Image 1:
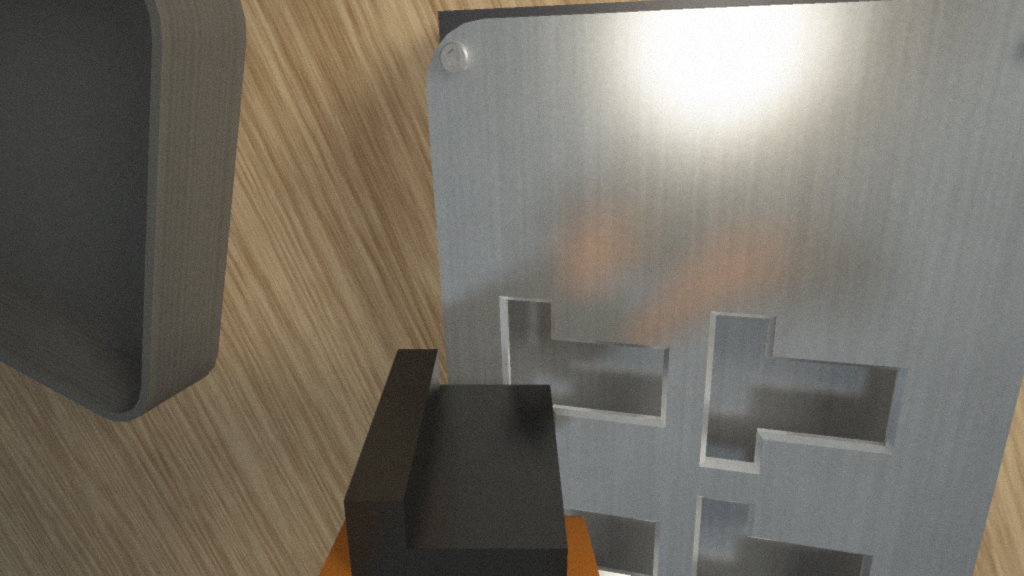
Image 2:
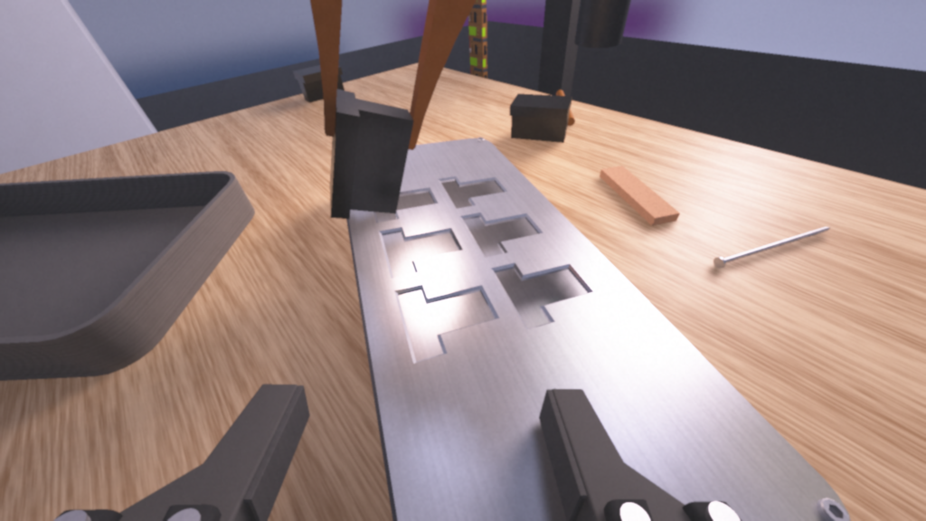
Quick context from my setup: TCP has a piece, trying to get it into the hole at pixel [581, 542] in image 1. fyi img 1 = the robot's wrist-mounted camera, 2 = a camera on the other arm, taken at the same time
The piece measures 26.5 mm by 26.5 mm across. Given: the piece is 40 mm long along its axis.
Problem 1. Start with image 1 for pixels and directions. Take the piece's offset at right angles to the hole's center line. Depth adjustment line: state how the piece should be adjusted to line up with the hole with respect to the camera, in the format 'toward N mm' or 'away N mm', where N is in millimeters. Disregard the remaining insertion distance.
away 21.1 mm
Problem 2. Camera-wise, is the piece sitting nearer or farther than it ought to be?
nearer
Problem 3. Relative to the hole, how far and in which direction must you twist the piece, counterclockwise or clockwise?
Twist it 2° counterclockwise.
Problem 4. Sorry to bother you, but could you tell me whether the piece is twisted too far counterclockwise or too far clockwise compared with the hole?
Clockwise
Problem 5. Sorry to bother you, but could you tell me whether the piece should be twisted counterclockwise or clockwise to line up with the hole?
Counterclockwise
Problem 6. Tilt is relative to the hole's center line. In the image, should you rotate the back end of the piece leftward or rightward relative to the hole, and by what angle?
Leftward, 15°
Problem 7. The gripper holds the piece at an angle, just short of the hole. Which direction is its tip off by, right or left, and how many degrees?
Left, 15 degrees
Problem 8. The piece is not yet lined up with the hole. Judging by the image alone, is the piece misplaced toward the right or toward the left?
Toward the left
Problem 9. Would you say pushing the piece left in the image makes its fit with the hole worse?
Yes
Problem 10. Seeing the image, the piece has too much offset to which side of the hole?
The left
